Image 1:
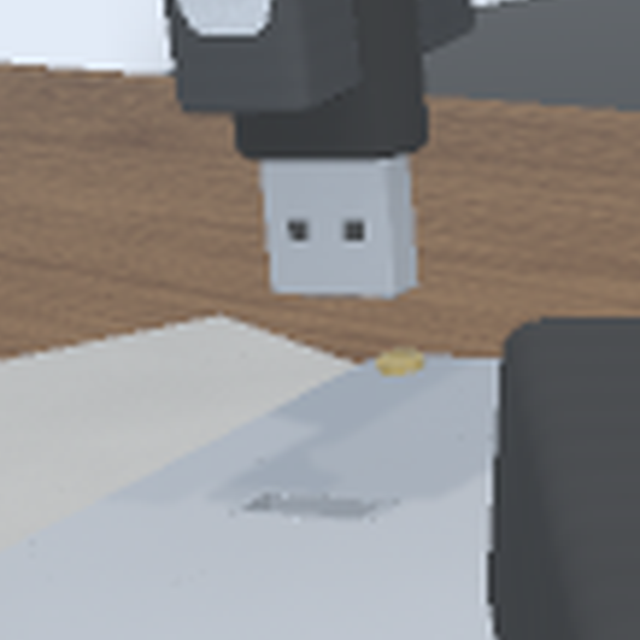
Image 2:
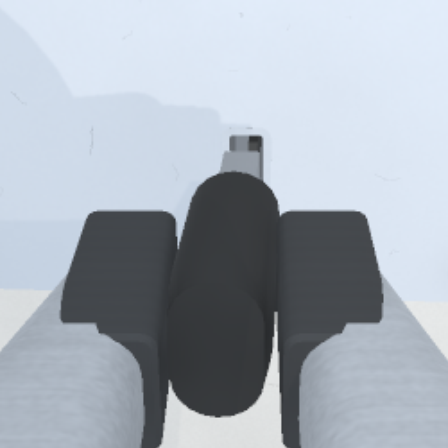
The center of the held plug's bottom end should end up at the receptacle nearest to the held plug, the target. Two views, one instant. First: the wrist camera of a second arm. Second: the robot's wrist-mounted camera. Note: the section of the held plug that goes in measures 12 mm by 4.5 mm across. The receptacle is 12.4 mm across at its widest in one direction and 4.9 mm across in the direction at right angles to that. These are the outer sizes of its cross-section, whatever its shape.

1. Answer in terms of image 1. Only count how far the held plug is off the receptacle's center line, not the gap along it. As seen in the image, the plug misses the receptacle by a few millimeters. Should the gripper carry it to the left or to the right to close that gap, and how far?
To the left, 4.6 mm

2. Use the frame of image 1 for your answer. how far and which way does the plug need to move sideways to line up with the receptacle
4.6 mm left

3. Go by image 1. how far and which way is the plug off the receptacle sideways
4.6 mm right

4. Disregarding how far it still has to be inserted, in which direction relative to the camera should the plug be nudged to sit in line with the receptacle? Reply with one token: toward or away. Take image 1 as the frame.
away

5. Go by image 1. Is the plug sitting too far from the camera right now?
No
